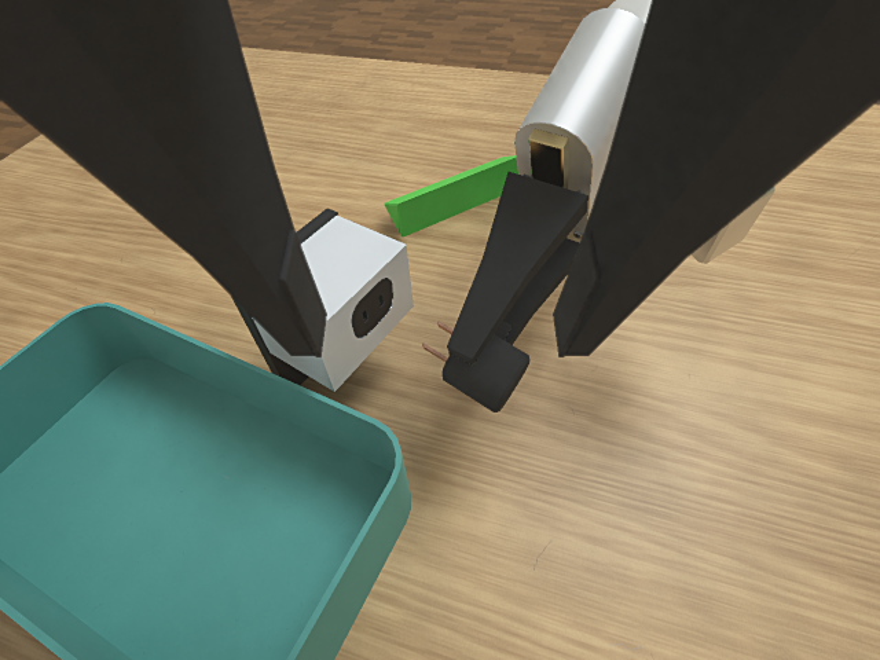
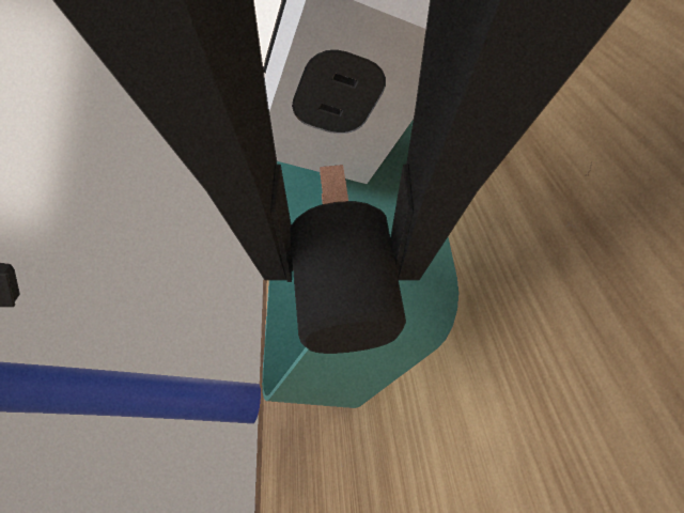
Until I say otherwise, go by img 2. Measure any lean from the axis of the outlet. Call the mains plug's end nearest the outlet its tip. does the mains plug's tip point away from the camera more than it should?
no
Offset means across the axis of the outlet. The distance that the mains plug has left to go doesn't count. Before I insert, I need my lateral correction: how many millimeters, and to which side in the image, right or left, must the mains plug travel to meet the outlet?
1.2 mm, right
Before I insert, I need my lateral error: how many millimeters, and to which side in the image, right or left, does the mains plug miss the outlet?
1.2 mm, left
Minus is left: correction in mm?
1.2 mm
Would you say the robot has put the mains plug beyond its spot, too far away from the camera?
No
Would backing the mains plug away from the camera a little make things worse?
No
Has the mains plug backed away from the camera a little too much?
No
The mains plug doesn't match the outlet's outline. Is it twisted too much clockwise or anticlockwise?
anticlockwise
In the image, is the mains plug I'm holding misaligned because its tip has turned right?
No
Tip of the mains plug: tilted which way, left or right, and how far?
7.6° to the left
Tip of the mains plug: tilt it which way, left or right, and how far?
7.6° to the right
